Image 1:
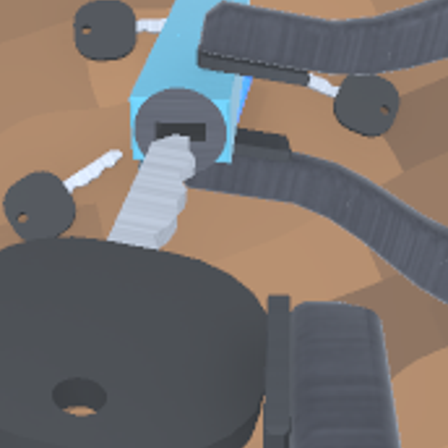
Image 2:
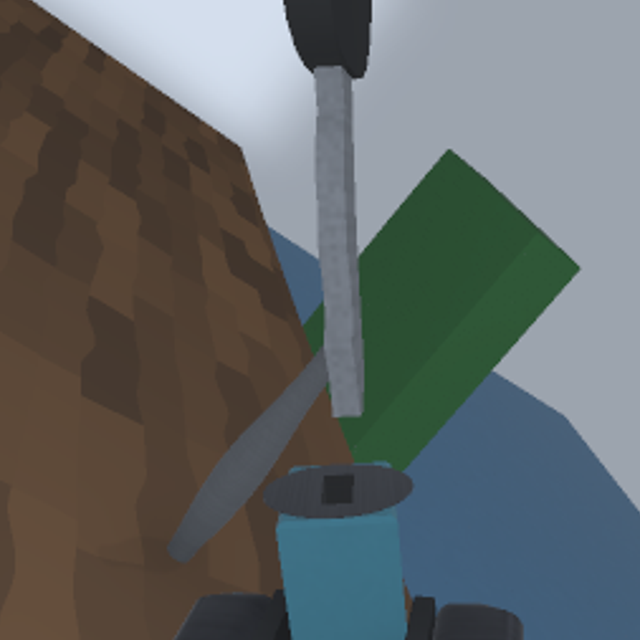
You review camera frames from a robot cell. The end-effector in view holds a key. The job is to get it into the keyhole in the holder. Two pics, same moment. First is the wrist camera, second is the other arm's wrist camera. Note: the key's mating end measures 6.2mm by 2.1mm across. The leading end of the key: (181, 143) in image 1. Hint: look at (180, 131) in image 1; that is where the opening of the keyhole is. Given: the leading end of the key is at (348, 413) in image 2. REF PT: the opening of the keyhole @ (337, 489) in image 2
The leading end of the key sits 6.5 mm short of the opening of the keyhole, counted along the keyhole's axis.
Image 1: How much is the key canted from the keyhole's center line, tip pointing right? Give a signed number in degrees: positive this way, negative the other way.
3
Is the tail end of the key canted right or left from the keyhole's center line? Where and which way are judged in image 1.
left
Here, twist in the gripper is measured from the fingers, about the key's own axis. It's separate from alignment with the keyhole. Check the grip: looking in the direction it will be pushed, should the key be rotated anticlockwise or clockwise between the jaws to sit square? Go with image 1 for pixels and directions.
It should be rotated anticlockwise between the jaws.
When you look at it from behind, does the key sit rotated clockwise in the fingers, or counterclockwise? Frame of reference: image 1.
clockwise
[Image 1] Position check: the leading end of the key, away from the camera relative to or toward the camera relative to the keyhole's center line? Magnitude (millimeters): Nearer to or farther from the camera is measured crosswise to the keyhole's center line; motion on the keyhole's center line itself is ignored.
toward, 1.6 mm
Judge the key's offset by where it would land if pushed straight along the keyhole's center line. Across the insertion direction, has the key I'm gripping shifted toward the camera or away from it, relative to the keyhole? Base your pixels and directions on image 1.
It has shifted toward the camera.
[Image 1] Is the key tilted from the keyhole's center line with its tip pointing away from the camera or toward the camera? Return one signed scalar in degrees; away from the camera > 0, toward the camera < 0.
-1
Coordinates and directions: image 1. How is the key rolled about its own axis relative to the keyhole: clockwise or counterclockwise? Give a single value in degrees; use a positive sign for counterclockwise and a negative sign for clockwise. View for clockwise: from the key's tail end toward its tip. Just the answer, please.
-7
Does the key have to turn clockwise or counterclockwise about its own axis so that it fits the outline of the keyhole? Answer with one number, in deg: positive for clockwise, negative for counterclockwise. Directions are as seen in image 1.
-7
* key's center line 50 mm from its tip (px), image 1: (69, 436)
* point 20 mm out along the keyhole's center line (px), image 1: (158, 207)
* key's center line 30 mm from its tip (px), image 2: (332, 21)
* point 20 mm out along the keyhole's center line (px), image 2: (320, 237)
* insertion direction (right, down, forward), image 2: [0.02, 0.99, 0.16]
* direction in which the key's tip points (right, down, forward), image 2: [0.03, 0.99, 0.12]
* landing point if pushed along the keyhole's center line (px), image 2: (354, 492)
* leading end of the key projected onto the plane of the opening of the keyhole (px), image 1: (187, 122)
